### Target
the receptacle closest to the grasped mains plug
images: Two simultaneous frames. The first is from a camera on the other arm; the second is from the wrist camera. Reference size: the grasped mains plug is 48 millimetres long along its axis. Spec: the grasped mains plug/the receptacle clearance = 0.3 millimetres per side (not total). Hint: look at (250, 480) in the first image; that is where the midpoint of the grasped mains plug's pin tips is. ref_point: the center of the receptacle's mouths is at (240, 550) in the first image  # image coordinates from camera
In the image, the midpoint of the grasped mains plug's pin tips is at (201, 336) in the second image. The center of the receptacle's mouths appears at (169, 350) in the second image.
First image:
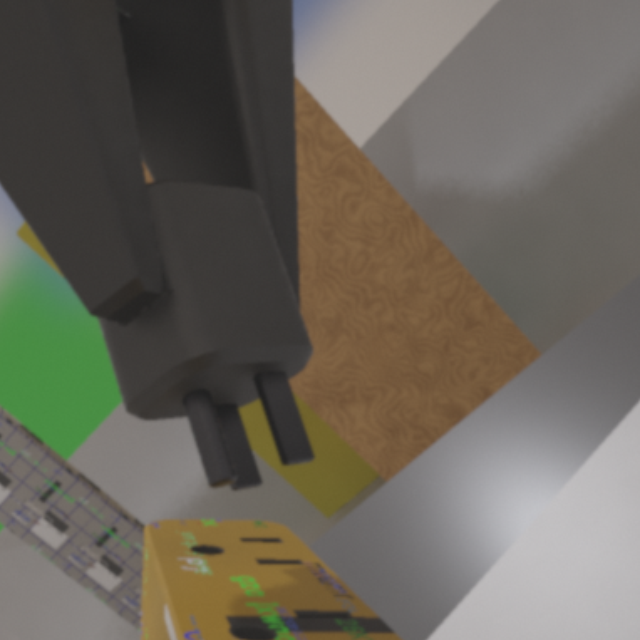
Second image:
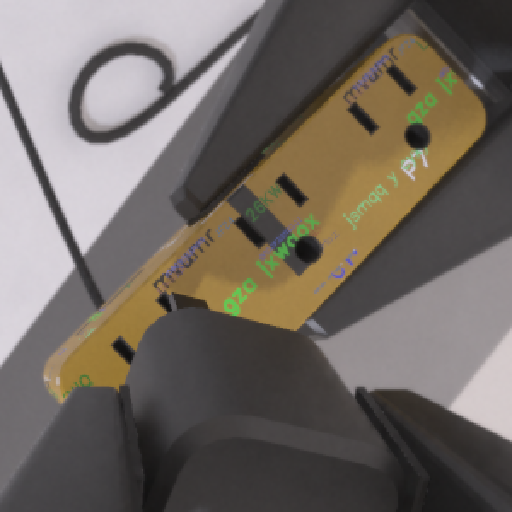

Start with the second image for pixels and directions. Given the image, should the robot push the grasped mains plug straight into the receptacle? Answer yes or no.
No. Tilt the grasped mains plug's back end 29° up in the image and 7° away from the camera, pivoting on its tip. Twist it 32° clockwise, as seen from its back end. Shift the grasped mains plug 2.3 mm down in the image and 2.6 mm towards the camera. Then guide it straight in.
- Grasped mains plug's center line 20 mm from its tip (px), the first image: (214, 369)
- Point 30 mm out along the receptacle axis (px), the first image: (253, 375)
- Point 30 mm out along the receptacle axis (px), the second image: (218, 350)
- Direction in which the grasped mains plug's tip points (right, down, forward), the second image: [-0.02, -0.39, 0.92]
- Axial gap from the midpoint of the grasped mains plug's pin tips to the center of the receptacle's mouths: 13.3 mm
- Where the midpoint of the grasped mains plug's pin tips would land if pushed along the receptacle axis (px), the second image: (181, 338)
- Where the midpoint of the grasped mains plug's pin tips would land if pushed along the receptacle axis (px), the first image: (244, 556)

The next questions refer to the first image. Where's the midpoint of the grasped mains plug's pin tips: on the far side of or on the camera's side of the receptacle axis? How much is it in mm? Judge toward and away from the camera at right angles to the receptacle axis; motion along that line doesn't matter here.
3.4 mm to the camera's side

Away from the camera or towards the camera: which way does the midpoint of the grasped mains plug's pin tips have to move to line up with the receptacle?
Away
